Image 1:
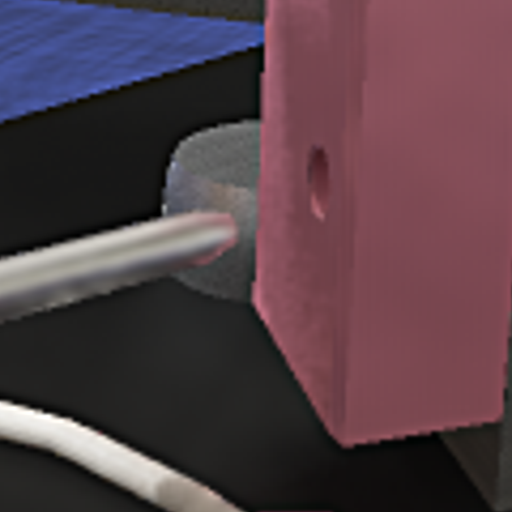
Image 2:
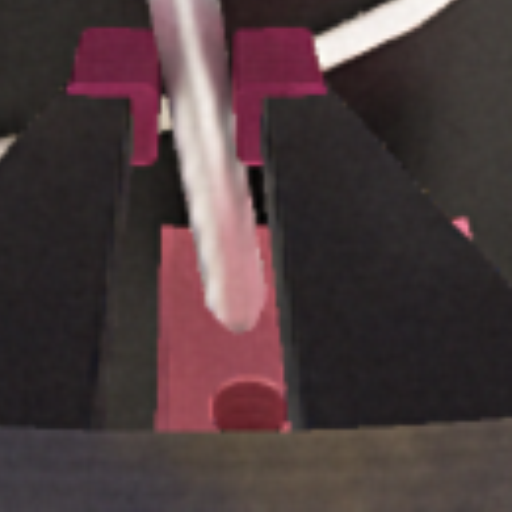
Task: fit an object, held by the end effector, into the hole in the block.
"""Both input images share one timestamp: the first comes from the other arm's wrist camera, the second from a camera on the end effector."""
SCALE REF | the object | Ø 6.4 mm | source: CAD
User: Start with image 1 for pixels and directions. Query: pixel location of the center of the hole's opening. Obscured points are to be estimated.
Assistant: (318, 180)

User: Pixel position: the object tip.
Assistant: (232, 228)

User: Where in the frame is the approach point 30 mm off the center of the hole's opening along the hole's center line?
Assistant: (48, 201)

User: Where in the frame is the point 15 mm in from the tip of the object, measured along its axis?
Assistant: (100, 263)

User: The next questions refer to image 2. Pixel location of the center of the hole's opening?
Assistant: (249, 407)

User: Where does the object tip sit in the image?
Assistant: (240, 321)

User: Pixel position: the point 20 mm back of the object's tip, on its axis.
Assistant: (215, 183)

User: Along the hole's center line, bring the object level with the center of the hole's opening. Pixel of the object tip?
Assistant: (238, 375)

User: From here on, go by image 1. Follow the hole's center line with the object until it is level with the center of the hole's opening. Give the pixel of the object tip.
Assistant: (319, 220)

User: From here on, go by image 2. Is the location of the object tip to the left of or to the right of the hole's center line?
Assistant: Left

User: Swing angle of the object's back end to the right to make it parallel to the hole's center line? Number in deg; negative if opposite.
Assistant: +8.3

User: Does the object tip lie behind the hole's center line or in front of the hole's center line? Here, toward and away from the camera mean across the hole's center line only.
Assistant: Behind

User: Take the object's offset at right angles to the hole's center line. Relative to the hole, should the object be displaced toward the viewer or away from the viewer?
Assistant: Toward the viewer

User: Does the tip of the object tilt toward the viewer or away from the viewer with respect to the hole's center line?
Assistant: Toward

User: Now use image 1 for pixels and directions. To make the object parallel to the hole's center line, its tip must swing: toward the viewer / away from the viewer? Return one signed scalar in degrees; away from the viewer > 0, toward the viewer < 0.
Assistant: -4.8

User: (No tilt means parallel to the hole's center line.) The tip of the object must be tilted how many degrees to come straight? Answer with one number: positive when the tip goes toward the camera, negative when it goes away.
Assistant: +4.8°
